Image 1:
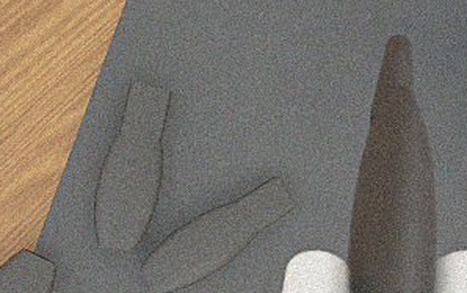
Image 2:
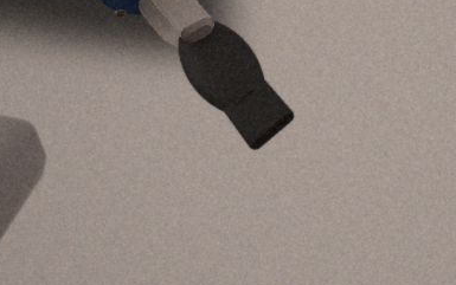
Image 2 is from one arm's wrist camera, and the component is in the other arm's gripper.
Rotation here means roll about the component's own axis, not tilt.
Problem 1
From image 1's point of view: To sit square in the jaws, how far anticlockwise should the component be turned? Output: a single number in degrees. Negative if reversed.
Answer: +12.6

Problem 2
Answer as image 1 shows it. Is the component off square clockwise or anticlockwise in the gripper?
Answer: Clockwise

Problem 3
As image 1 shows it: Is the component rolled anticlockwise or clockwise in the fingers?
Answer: Clockwise
